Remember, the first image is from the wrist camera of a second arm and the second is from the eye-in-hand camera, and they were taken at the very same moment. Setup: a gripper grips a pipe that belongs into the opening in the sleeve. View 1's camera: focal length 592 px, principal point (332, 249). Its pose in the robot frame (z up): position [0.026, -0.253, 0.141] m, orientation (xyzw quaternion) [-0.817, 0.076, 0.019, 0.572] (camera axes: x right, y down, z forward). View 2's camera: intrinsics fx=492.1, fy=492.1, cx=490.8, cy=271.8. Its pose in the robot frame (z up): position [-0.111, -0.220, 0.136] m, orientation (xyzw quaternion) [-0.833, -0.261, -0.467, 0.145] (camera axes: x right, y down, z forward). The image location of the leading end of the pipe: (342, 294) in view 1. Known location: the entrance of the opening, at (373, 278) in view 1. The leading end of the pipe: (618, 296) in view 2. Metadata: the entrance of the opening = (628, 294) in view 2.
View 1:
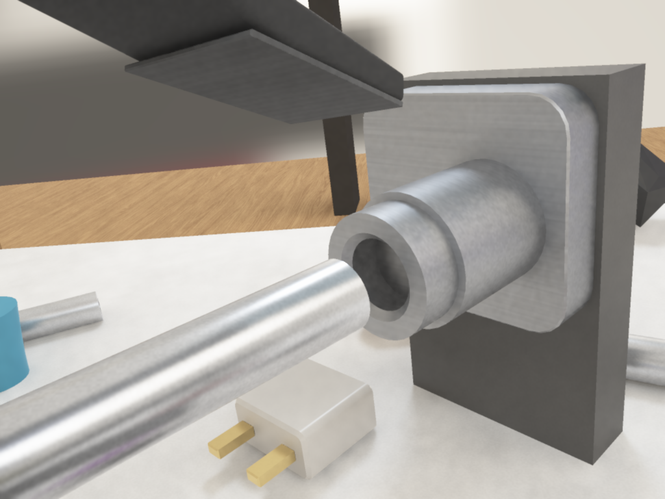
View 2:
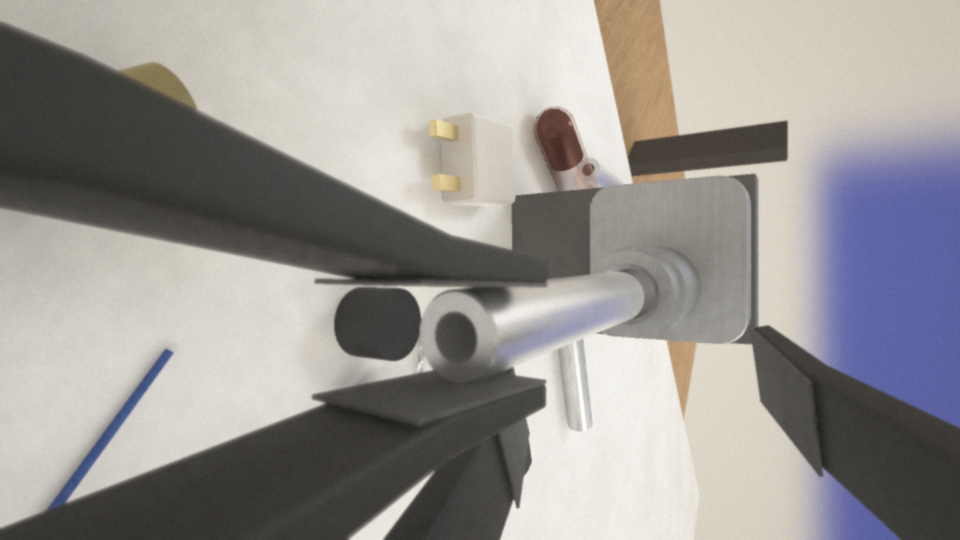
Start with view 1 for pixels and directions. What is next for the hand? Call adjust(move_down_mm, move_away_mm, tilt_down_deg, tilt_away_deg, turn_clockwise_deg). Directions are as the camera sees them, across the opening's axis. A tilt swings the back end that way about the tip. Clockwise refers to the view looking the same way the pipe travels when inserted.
adjust(-0.2, 0.0, 0, 0, 0)
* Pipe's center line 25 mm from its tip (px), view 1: (254, 339)
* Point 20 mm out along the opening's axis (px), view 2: (610, 298)
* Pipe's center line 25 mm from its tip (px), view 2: (594, 302)
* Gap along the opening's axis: 10.5 mm
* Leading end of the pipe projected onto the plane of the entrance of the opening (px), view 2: (627, 294)
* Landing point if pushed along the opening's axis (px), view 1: (374, 278)
